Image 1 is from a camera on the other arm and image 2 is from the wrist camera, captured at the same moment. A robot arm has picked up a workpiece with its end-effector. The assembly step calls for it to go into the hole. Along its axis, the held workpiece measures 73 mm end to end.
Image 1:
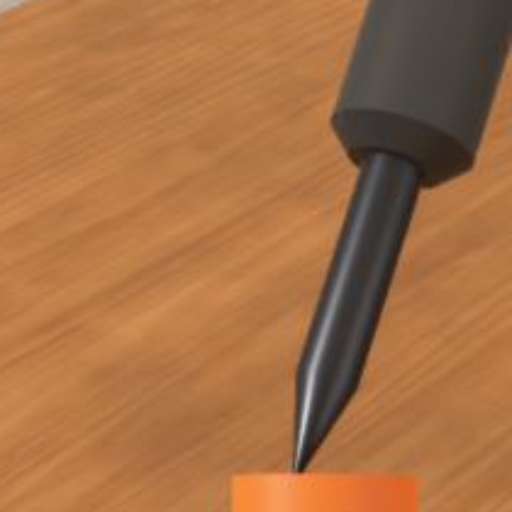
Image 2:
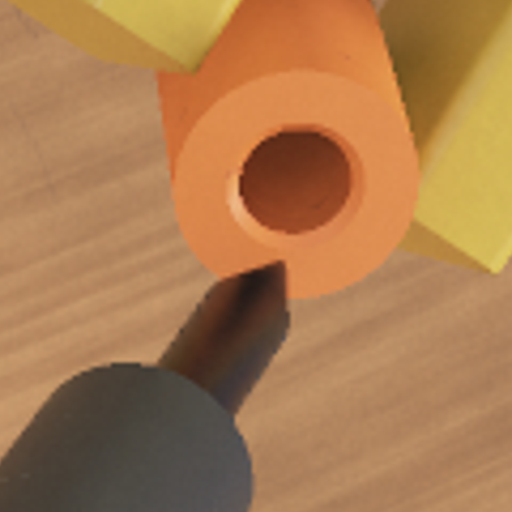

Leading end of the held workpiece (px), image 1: [297, 472]
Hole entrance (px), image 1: [324, 475]
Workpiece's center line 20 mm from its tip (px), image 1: [377, 219]
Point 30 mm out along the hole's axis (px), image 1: [324, 46]
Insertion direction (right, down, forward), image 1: [0.00, 1.00, 0.06]
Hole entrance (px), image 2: [296, 187]
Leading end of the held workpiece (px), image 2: [280, 266]
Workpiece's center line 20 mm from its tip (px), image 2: [175, 418]
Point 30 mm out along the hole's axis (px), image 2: [353, 454]
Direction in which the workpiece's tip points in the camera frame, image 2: [0.33, -0.49, 0.81]
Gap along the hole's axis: 0.0003 m
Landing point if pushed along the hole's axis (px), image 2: [279, 264]
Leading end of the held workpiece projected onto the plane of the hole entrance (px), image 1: [297, 476]
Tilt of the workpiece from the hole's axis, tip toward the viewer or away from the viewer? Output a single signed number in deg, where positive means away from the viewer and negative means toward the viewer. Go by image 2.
7
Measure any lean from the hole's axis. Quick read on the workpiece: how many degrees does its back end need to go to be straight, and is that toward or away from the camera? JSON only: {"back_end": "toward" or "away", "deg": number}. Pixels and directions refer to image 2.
{"back_end": "away", "deg": 7}
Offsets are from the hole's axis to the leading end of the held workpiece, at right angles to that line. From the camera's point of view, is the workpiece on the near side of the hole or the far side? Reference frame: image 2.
The far side.
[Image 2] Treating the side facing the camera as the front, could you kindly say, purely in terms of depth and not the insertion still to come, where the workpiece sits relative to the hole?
Behind it
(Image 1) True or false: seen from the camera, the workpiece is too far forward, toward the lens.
False
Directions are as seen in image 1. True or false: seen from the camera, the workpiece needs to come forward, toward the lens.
True
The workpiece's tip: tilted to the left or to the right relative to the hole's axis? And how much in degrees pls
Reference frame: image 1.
17° left
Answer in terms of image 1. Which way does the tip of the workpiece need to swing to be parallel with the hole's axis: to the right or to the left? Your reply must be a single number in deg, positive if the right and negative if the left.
17
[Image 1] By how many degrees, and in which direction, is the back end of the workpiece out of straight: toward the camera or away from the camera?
10°, away from the camera
